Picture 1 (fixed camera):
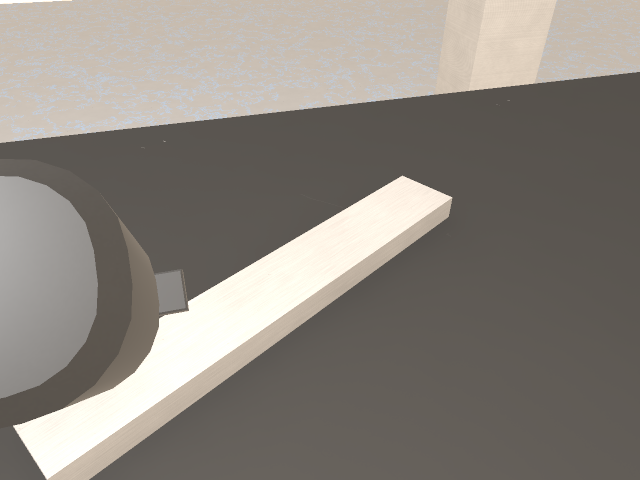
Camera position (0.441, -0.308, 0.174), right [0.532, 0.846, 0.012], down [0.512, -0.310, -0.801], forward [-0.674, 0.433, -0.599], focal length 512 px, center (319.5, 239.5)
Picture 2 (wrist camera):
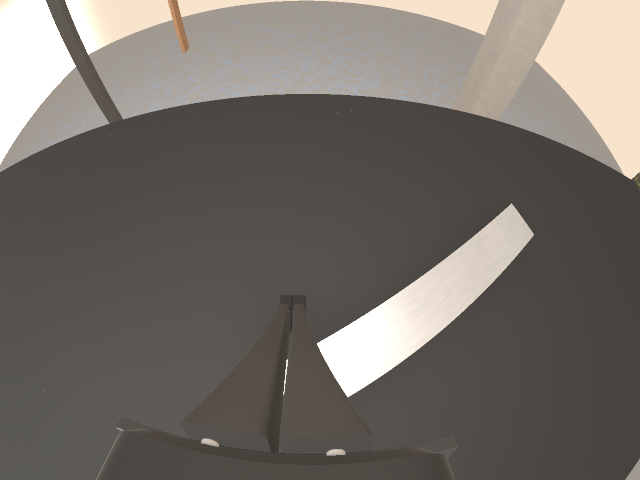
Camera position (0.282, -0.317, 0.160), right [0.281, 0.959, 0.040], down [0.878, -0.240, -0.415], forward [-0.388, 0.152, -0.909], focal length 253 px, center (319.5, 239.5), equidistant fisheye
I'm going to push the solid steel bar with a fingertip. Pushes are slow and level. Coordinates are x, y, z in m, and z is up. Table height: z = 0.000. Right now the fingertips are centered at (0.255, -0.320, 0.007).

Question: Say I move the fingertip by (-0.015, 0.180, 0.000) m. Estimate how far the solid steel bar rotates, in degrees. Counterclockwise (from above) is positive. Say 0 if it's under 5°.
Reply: 0

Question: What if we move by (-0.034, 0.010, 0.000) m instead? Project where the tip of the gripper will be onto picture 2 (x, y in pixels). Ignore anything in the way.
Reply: (295, 251)
